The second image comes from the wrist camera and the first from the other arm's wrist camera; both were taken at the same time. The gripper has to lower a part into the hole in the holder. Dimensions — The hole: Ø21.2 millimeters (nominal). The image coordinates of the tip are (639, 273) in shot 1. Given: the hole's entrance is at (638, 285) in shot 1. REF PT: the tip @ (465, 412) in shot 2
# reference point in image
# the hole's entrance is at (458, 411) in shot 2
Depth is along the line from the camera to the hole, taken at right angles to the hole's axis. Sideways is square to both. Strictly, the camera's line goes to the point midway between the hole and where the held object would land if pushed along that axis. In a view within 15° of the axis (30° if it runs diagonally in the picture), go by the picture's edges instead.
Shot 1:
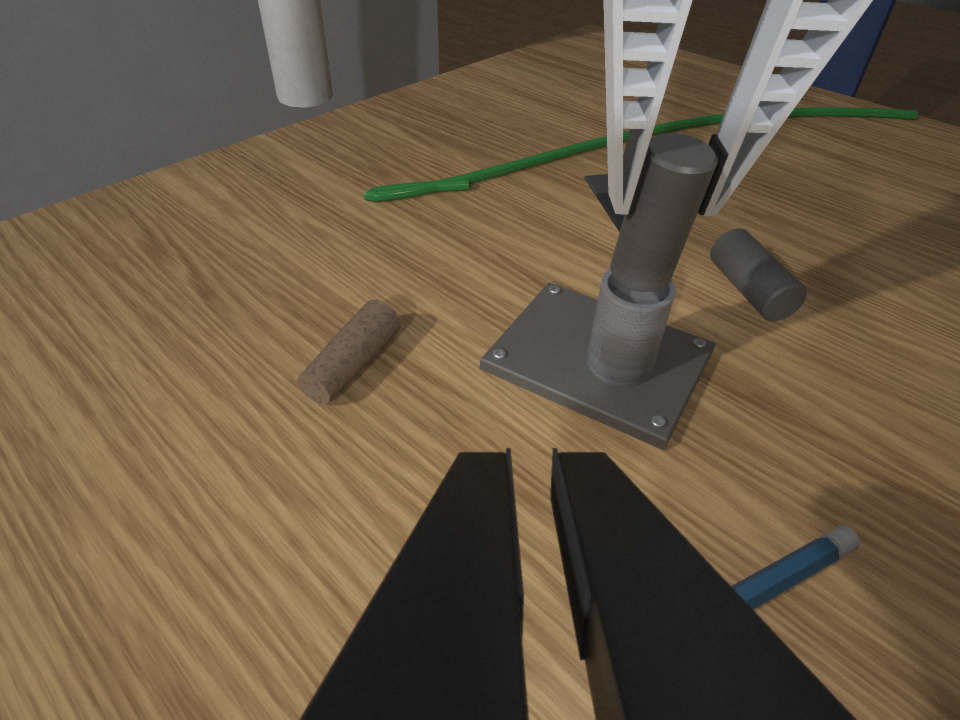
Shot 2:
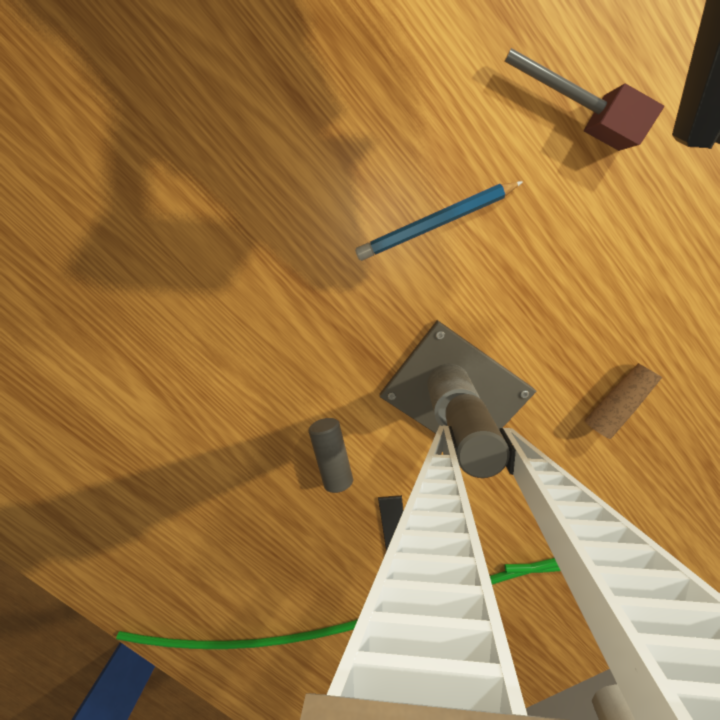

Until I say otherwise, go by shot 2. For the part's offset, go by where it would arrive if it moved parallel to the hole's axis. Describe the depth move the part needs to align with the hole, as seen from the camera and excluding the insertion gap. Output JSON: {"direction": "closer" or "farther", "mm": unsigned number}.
{"direction": "farther", "mm": 2.2}
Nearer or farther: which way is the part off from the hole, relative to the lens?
Nearer
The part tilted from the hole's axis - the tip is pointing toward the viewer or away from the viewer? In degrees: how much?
Away, 6 degrees
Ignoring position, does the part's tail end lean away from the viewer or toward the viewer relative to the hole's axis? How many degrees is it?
Toward, 6 degrees
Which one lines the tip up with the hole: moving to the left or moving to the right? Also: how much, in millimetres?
Left, 2.9 mm
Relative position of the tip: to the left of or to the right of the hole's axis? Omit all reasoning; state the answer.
Right
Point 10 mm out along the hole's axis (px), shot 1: (644, 261)
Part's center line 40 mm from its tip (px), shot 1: (676, 166)
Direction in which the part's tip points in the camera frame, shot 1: [-0.07, 0.65, 0.75]
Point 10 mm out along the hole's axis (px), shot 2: (462, 420)
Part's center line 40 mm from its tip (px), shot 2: (480, 450)
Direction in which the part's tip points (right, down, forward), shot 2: [0.10, -0.24, 0.97]
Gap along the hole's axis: 7.2 mm
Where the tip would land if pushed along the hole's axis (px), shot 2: (462, 405)
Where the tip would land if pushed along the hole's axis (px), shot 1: (635, 291)
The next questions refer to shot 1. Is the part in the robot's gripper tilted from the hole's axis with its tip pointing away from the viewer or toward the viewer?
Away
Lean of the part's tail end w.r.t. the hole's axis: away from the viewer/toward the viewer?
Toward
